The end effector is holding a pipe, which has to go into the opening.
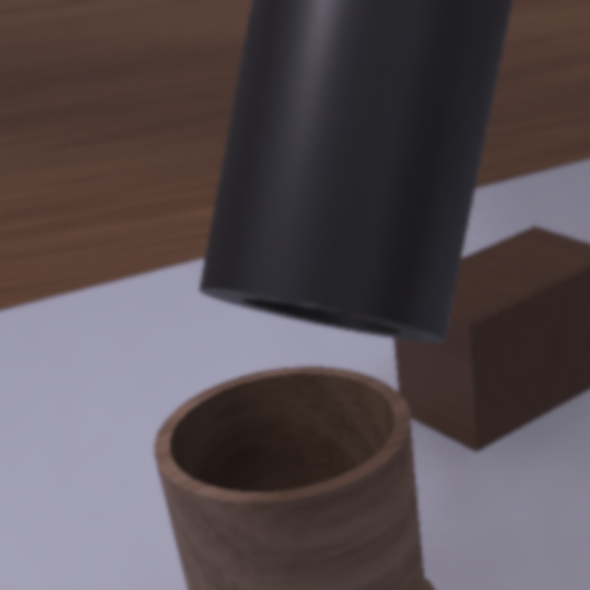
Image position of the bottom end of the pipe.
[322, 316]

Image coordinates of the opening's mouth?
[282, 428]

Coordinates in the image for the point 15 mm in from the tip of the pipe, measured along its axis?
[353, 157]

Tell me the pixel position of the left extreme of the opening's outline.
[169, 444]

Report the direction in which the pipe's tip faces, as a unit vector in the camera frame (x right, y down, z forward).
[-0.19, 0.98, 0.08]

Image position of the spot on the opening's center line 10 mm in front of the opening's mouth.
[268, 343]

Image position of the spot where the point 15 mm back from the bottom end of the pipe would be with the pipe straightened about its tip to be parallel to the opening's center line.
[301, 158]

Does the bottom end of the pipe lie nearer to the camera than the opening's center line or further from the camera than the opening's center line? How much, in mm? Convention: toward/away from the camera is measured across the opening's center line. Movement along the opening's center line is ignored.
6.0 mm nearer

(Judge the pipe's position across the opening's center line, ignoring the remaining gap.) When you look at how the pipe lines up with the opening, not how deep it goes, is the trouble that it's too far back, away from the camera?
No

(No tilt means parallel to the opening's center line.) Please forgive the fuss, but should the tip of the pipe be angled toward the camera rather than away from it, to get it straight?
No

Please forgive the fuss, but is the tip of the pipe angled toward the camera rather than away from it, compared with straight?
Yes

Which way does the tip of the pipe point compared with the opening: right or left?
Left

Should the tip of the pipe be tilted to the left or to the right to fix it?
The tip should be tilted to the right.
